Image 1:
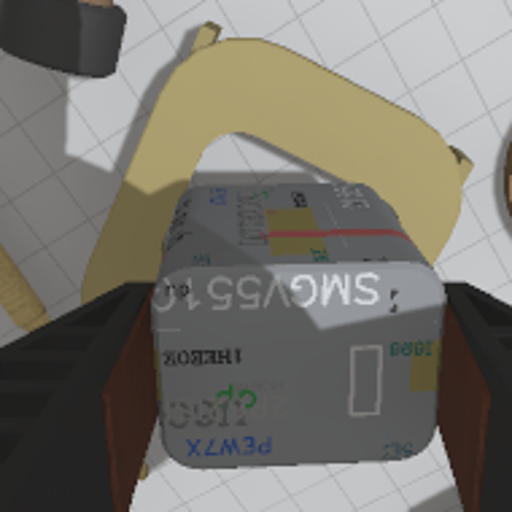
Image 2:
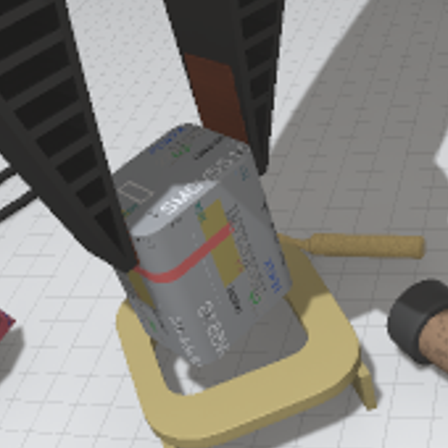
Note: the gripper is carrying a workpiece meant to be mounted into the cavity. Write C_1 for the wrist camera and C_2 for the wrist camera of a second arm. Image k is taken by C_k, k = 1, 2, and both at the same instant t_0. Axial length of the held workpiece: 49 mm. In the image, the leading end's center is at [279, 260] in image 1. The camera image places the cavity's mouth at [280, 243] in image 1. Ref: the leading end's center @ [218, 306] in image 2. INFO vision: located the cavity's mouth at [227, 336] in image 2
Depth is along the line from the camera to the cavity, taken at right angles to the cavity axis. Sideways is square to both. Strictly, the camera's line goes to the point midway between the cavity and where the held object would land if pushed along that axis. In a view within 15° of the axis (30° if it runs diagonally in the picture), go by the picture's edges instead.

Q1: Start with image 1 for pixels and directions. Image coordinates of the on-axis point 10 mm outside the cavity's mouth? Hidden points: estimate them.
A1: [279, 259]
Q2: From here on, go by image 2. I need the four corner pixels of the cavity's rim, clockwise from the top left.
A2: [145, 328], [277, 277], [316, 345], [172, 402]
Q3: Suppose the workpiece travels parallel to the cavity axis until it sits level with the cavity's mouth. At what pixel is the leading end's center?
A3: [228, 337]
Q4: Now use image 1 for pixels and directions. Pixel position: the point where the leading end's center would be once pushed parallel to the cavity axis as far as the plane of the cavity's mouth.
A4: [280, 240]
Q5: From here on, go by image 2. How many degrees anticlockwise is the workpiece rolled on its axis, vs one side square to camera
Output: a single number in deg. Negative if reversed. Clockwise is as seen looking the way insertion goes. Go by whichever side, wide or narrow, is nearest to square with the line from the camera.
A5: 28
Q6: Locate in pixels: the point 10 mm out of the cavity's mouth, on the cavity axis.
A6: [219, 312]
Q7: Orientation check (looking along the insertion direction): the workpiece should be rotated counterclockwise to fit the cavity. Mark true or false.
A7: False
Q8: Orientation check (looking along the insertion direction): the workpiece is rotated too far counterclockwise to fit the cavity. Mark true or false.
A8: True
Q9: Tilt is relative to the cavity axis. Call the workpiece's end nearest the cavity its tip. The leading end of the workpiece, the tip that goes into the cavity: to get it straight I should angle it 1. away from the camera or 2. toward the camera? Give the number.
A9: 2
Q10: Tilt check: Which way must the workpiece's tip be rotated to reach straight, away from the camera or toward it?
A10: The tip must be rotated 3° toward the camera.
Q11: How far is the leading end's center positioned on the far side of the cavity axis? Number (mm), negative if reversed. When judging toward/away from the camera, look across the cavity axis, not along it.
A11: -1
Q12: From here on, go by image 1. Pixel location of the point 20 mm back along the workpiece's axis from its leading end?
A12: [286, 297]
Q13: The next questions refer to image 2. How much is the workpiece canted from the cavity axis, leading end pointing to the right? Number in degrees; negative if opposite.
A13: 3
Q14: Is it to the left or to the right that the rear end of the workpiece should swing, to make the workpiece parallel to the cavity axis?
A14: right
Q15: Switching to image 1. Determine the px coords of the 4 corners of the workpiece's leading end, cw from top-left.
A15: [177, 189], [378, 185], [373, 326], [185, 332]
